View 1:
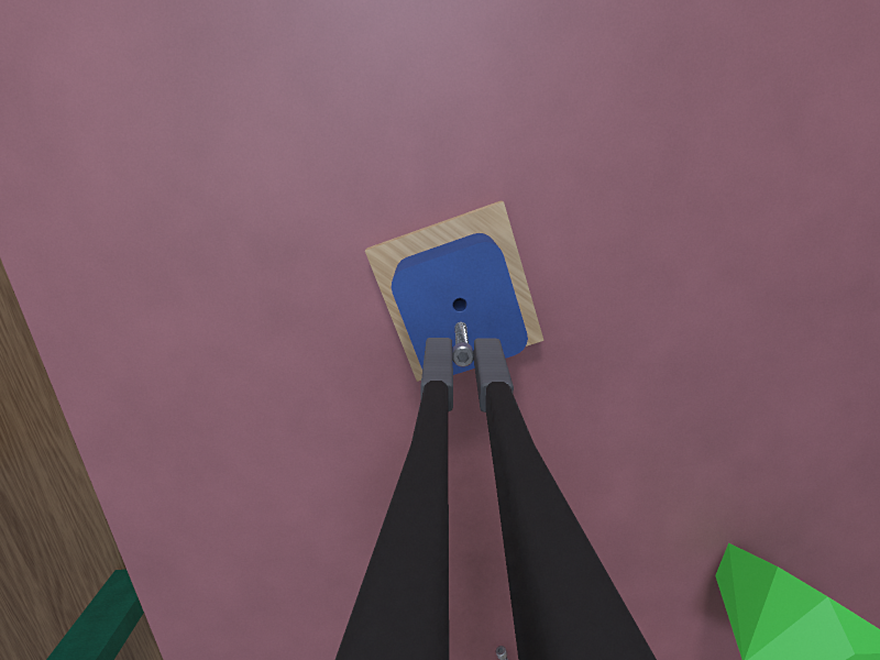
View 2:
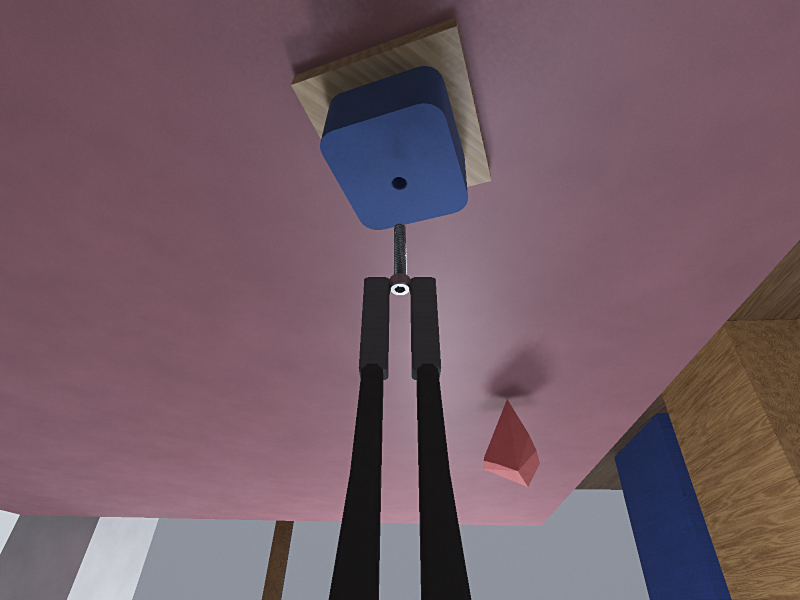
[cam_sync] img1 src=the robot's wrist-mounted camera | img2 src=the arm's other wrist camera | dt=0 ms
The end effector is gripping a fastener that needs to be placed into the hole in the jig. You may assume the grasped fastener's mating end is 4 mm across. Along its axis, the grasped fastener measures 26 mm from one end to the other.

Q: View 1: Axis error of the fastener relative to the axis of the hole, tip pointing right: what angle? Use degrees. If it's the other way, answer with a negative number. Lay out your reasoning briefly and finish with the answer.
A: Tip at (460, 327)
20 mm back along its center line: (462, 349)
If it were straight, that would be at (464, 349)
The difference has a component of 2.4 px left
At about 3.43 px/mm, that's 2.4 / 3.43 = 0.7 mm
Its rear end leans asin(0.7 / 20) = 2° that way, so its tip points right
Final answer: 2
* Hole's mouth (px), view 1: (459, 305)
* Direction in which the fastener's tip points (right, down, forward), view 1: [0.01, -0.33, 0.94]
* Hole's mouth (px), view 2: (399, 183)
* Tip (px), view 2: (399, 227)
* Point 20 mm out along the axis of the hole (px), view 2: (397, 222)
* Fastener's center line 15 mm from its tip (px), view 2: (399, 261)
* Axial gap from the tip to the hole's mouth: 23.0 mm
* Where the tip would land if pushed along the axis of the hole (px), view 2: (402, 181)
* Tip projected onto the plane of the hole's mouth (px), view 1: (456, 307)

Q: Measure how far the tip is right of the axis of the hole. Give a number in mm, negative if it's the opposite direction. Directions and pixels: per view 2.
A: 1.0

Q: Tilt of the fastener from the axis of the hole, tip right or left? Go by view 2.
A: Left

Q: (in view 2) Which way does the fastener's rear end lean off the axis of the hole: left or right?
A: Right
